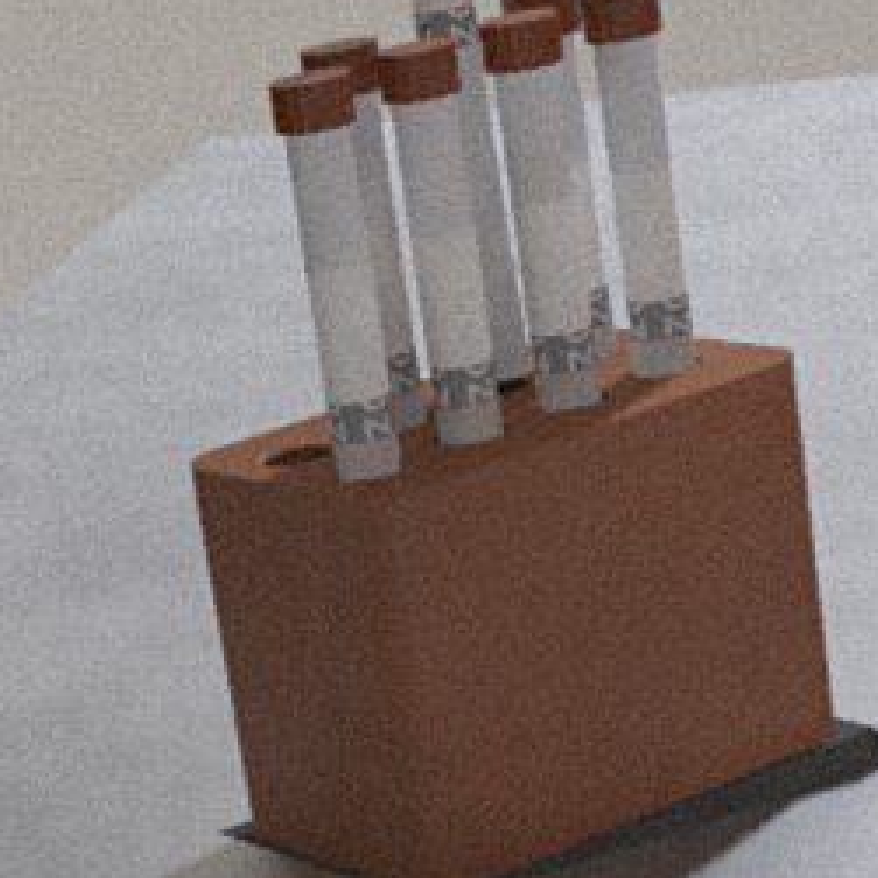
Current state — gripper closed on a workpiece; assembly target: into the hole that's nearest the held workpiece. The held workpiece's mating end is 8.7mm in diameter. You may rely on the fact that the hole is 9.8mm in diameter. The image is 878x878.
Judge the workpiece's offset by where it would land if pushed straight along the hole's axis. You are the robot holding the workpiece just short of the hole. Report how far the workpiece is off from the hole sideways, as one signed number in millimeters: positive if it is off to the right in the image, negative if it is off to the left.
+1.5 mm

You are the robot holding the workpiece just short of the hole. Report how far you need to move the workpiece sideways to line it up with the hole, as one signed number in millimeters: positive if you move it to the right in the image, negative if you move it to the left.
-1.5 mm

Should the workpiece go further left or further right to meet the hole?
left

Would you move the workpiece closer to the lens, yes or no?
Yes

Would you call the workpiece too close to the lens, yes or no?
No

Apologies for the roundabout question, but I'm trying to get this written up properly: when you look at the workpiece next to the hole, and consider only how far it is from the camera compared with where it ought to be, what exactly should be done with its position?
Move it closer to the camera
